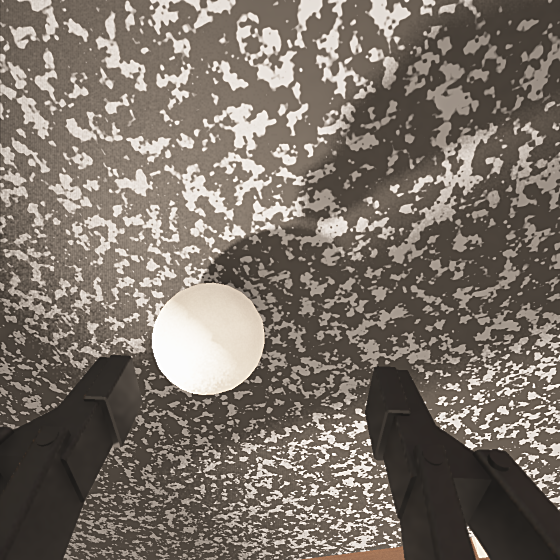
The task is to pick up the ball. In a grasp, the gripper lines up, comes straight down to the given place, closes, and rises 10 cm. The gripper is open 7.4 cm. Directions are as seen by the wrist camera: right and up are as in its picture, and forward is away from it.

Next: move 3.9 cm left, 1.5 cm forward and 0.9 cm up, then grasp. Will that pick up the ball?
No

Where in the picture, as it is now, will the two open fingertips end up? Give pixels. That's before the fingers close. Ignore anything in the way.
[47, 343] and [249, 352]

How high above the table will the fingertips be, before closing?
4.6 cm

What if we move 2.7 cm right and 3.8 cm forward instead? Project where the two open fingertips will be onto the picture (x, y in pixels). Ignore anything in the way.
[235, 355] and [410, 362]

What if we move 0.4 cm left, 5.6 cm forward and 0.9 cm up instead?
[175, 328] and [330, 334]

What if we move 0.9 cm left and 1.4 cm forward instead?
[128, 369] and [334, 378]

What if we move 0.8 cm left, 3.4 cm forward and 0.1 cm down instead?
[150, 358] and [328, 366]

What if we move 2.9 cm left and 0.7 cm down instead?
[48, 401] and [278, 411]

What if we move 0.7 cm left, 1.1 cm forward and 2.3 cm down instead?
[131, 437] and [341, 447]

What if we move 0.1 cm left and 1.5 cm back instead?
[111, 394] and [376, 406]

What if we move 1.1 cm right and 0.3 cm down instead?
[172, 388] and [403, 398]
